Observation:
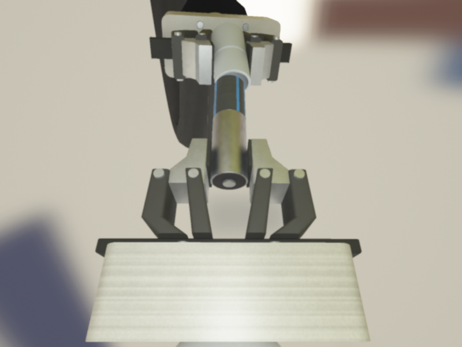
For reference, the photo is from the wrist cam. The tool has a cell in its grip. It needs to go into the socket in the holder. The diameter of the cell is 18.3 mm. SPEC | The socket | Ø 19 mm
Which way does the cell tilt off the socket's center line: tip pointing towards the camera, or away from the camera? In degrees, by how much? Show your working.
If it were straight, the cell would be seen about 47° from end-on
It's seen about 42° from end-on
Its back end leans 47 - 42 = 5° towards the camera, so its tip points away from the camera
=> away, 5 degrees

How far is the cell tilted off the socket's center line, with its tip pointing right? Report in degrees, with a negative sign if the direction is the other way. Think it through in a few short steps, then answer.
Tip at (229, 86)
50 mm back along its center line: (229, 156)
If it were straight, that would be at (237, 159)
The difference has a component of 7.8 px left
At about 1.93 px/mm, that's 7.8 / 1.93 = 4.0 mm
Its back end leans asin(4.0 / 50) = 5° that way, so its tip points right
=> 5
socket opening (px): (232, 84)
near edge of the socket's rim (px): (231, 72)
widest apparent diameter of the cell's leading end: 30 px
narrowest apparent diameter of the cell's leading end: 23 px
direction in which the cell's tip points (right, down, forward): [0.00, -0.87, 0.50]
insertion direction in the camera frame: [-0.09, -0.90, 0.43]
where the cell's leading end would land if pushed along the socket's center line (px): (229, 84)
